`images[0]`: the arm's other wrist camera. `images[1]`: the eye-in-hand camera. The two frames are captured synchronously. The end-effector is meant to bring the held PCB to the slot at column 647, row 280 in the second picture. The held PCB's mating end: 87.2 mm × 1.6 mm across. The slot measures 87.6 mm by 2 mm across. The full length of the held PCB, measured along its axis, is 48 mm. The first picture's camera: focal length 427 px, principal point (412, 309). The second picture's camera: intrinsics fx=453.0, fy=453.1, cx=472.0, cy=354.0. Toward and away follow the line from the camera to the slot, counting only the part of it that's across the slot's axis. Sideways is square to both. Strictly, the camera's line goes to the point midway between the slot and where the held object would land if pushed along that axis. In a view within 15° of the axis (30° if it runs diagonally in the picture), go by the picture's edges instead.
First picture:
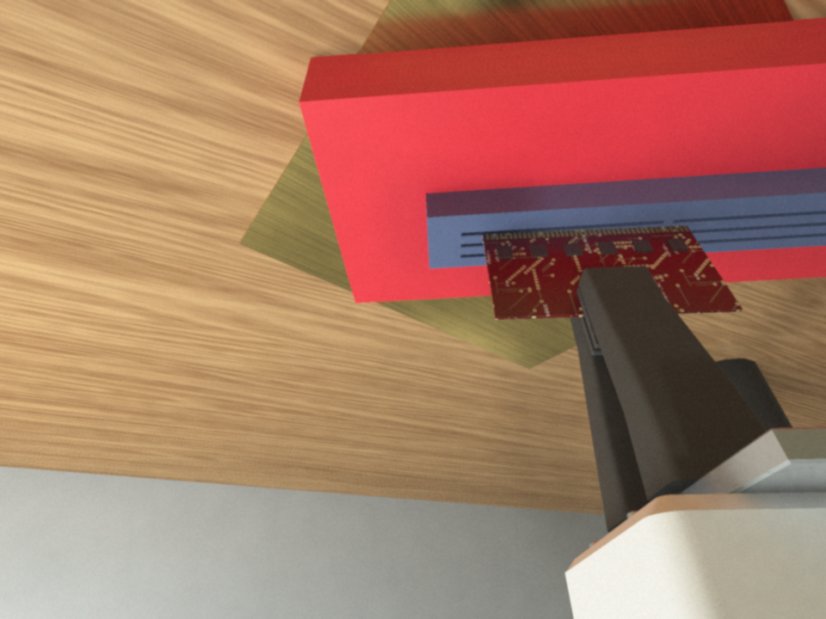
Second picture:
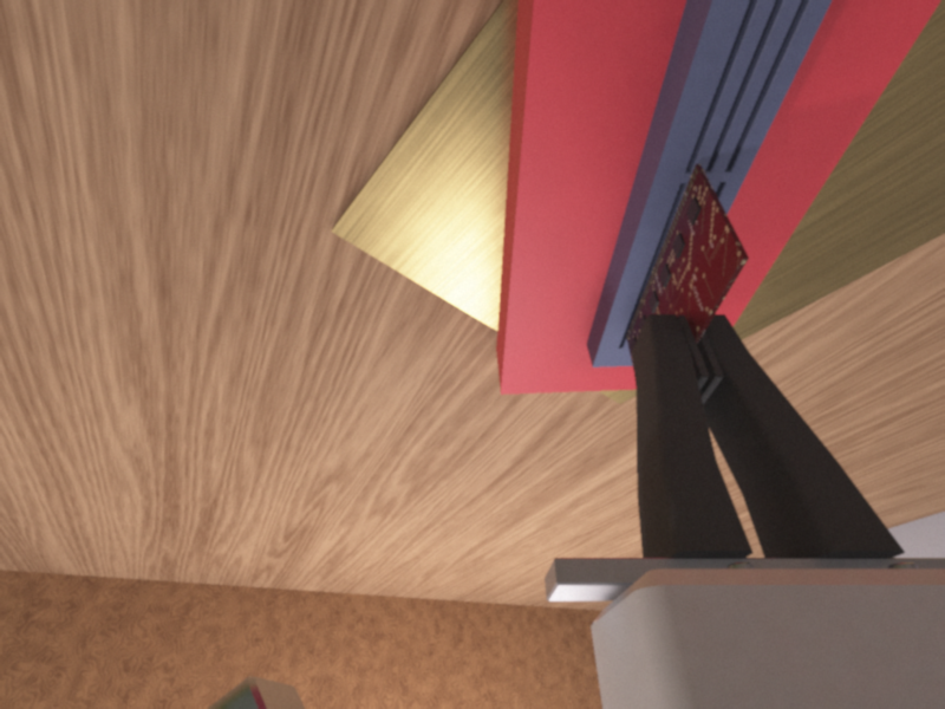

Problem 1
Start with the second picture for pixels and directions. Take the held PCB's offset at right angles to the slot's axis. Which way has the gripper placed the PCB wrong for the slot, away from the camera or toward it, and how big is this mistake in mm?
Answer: Toward the camera, 6.9 mm.
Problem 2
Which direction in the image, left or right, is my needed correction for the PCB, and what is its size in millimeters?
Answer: Left, 5.4 mm
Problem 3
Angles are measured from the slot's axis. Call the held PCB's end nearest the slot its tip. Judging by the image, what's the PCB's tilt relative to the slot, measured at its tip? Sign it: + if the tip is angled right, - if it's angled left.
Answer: 5°
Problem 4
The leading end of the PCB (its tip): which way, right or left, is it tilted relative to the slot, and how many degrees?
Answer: Right, 5°
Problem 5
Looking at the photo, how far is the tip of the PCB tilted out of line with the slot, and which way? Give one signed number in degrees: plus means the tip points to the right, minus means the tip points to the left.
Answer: 5°
